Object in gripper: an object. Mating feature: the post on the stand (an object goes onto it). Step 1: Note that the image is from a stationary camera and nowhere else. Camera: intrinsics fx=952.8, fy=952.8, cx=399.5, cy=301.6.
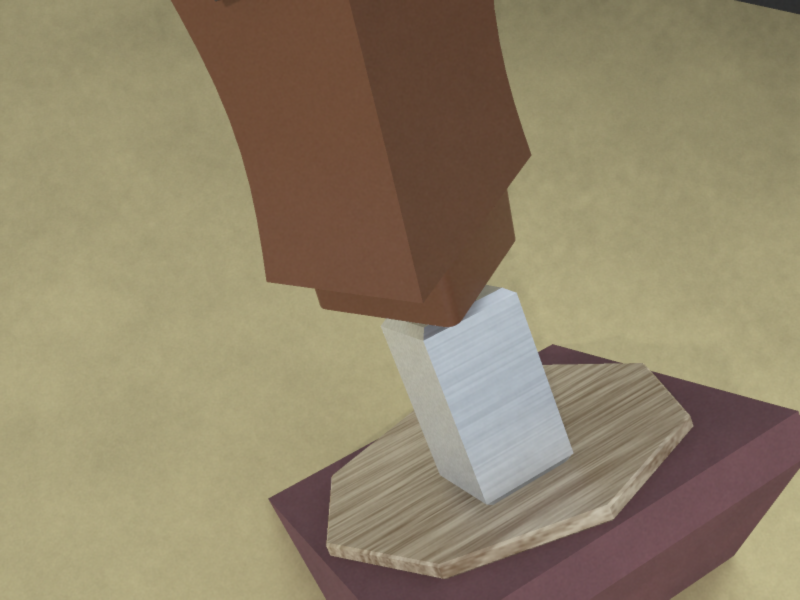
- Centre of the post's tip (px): (443, 302)
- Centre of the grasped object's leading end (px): (419, 272)
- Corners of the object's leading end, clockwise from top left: (388, 224), (519, 236), (456, 329), (315, 308)
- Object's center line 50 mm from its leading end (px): (370, 70)
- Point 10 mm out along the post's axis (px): (428, 263)
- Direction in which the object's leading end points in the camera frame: [0.21, 0.80, 0.57]
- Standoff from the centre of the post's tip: 9 mm
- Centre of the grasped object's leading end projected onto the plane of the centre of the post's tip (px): (431, 305)
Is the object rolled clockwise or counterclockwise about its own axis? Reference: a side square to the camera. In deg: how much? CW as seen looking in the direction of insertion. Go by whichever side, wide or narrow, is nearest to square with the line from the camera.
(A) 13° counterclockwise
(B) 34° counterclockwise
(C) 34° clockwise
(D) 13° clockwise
C
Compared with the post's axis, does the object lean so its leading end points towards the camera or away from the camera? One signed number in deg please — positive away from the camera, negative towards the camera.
+20
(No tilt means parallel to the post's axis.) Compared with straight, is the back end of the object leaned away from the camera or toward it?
Toward the camera
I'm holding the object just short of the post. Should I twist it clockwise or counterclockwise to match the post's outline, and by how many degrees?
Clockwise, 32 degrees.
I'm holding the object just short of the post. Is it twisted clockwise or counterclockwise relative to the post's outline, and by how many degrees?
Counterclockwise, 32 degrees.
